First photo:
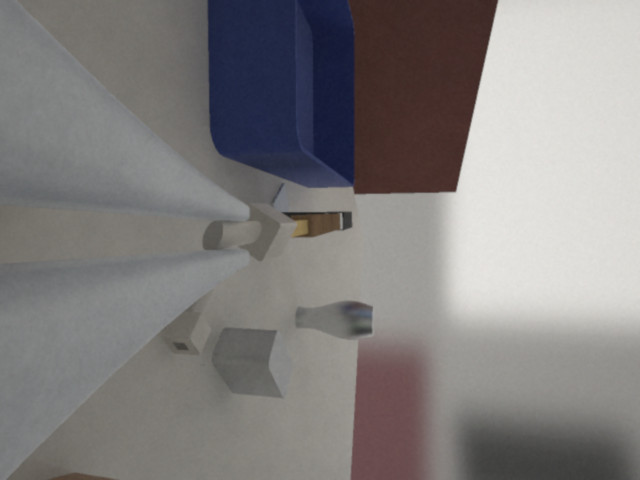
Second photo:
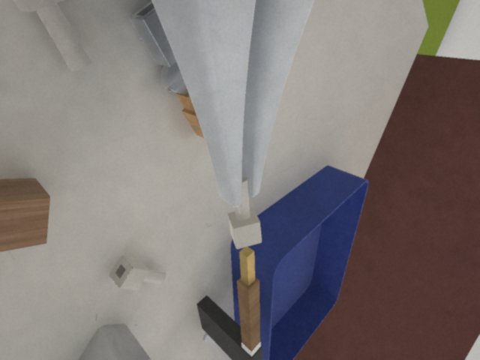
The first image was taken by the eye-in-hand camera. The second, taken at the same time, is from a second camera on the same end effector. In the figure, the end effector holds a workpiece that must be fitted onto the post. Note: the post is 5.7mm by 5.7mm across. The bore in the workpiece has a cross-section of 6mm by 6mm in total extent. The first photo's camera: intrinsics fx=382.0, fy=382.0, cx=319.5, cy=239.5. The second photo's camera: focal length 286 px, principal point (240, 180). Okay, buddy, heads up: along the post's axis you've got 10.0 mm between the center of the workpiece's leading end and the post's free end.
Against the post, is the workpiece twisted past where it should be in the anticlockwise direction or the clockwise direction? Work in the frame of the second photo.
clockwise

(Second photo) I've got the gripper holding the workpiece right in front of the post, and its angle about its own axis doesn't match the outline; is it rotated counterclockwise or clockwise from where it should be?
It's rotated 31° clockwise from where it should be.

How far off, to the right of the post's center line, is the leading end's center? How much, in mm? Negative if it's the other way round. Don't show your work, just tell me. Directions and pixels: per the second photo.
-0.1

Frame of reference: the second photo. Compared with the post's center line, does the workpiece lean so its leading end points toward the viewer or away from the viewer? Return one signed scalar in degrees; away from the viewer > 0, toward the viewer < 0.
-5

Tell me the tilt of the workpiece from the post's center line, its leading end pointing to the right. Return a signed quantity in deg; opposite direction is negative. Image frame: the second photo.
4

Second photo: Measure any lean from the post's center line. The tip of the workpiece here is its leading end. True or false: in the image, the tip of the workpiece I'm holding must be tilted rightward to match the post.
False

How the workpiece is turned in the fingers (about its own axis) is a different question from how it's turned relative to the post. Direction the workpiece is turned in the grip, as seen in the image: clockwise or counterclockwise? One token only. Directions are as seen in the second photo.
clockwise

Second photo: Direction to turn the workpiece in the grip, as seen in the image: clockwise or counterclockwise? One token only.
counterclockwise
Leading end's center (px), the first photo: (272, 230)
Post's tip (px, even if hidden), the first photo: (283, 229)
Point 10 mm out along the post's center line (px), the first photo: (274, 231)
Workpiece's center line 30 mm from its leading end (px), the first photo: (223, 235)
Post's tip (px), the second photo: (246, 251)
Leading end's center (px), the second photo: (246, 237)
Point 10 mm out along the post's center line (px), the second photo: (246, 238)
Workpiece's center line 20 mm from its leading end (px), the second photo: (241, 206)
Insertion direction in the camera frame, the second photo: [0.04, 0.82, 0.56]
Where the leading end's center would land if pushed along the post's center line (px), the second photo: (246, 250)
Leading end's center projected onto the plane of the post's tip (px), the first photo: (282, 228)

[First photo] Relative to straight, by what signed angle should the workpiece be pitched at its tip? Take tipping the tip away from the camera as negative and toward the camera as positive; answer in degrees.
-6°

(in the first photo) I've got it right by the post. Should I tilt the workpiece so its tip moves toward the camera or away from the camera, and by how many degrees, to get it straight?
Tip away from the camera, 6°
